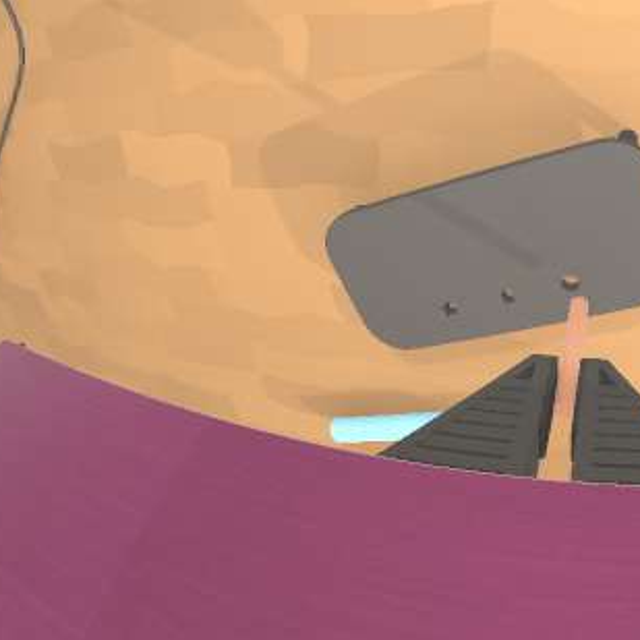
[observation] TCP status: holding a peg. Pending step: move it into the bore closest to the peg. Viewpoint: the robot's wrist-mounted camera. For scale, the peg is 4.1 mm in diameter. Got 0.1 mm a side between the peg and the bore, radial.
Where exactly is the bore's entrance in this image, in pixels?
(570, 283)
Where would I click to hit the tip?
(579, 304)
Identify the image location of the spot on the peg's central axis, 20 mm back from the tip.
(571, 359)
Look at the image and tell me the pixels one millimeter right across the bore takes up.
4.2
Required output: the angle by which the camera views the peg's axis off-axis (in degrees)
33°
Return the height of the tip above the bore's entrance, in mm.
7 mm
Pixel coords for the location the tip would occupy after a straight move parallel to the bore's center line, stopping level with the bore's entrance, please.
(581, 288)
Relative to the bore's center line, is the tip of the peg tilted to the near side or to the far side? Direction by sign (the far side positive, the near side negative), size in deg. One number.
+1
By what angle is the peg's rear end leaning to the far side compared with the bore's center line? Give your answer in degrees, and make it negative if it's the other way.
-1
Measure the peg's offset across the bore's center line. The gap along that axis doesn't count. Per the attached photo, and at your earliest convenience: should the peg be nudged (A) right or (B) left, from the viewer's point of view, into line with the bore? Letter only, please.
B
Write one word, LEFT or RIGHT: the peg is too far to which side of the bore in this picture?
RIGHT
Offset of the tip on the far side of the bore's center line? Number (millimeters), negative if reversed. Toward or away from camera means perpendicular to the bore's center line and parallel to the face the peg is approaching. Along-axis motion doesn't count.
+1
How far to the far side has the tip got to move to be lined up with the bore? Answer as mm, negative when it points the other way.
-1
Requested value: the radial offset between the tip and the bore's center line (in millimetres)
3 mm
